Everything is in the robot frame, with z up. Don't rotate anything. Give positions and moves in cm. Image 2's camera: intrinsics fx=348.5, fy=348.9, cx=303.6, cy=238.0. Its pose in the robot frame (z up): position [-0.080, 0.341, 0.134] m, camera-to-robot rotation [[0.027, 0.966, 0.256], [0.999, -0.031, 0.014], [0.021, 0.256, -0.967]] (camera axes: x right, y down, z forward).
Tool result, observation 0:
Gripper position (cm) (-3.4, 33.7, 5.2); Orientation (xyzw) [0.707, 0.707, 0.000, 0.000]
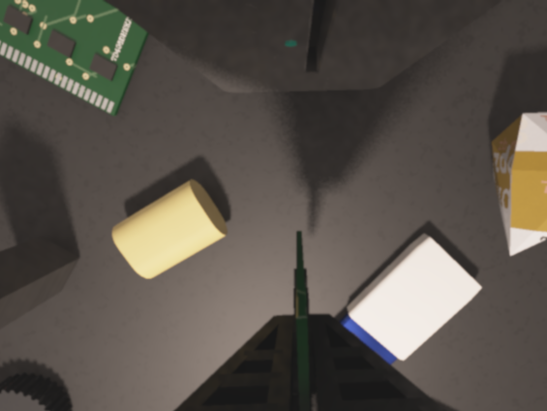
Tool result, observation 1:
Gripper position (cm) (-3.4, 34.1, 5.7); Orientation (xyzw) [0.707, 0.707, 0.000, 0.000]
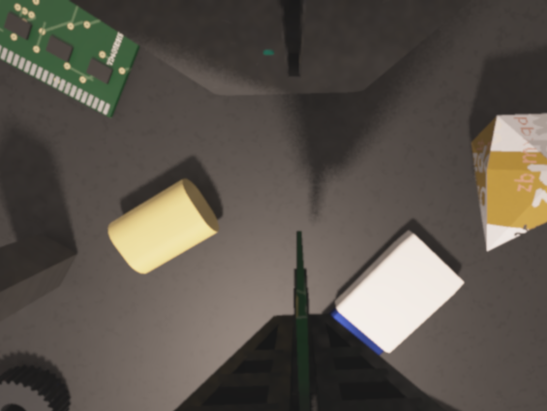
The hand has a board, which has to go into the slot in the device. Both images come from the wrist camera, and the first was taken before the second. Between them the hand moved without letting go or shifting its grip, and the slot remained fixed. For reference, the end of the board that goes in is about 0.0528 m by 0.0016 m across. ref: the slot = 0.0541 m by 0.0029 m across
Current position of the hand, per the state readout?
(-3.4, 34.1, 5.7)
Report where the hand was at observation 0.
(-3.4, 33.7, 5.2)
